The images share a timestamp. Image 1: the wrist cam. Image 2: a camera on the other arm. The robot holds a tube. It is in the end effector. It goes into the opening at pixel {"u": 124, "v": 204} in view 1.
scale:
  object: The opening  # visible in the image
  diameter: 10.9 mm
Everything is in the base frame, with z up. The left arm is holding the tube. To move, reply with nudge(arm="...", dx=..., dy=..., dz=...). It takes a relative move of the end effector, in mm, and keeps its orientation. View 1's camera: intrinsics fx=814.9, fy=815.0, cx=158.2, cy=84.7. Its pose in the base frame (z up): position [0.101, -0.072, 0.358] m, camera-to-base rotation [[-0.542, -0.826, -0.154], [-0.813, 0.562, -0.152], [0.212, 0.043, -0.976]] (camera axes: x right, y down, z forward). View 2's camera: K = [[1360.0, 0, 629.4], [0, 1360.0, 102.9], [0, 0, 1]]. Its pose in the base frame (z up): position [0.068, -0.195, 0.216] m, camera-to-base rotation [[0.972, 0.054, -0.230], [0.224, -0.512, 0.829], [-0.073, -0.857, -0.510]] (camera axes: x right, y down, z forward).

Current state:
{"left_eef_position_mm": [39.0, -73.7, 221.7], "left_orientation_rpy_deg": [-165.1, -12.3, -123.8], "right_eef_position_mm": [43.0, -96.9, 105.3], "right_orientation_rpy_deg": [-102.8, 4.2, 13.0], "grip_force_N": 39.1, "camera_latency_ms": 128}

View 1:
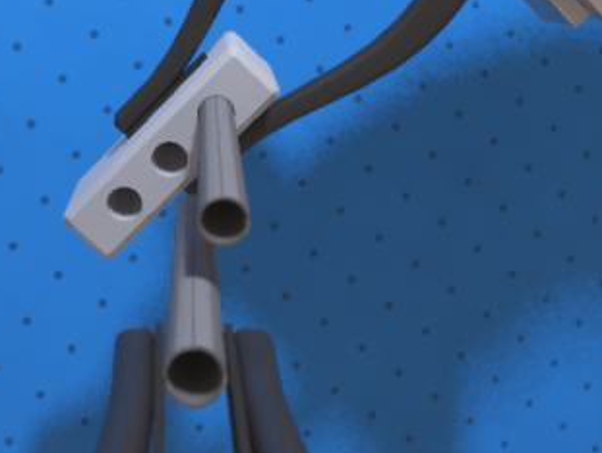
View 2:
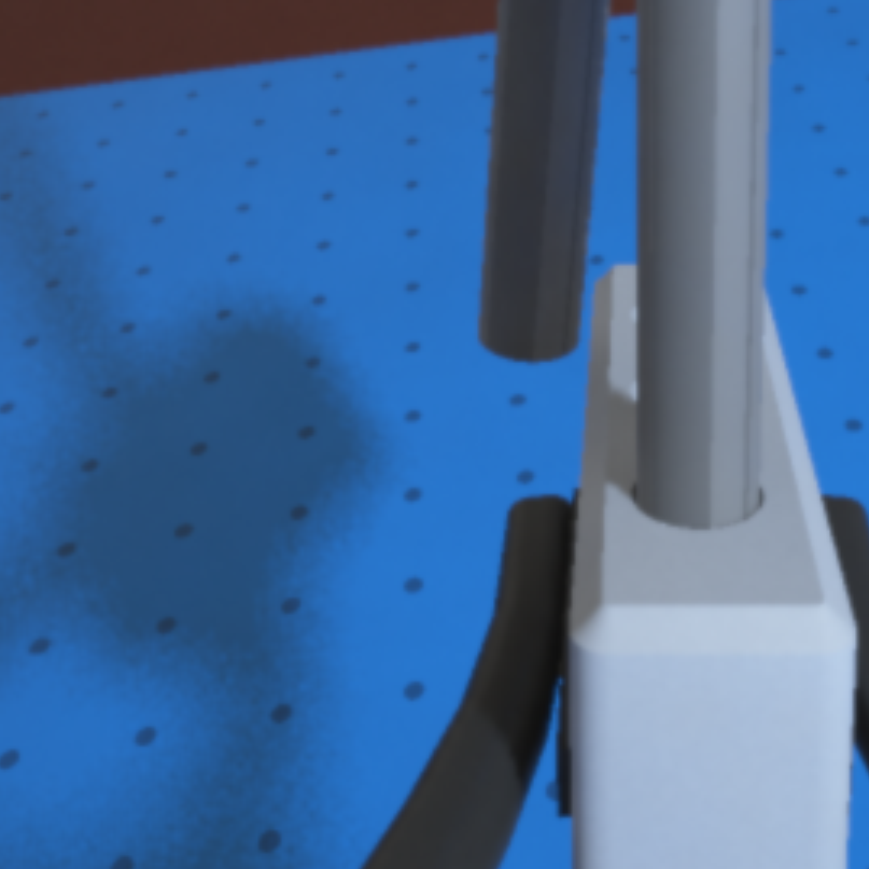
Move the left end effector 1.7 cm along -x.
nudge(arm="left", dx=-17.0, dy=0.0, dz=0.0)
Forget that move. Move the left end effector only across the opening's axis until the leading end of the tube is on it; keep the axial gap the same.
nudge(arm="left", dx=11.9, dy=16.3, dz=-5.3)
